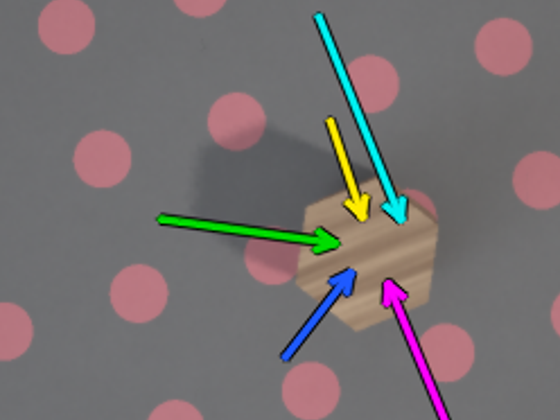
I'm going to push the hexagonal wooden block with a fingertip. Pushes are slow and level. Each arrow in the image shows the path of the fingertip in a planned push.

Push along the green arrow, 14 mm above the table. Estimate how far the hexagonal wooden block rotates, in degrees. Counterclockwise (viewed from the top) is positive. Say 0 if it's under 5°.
0
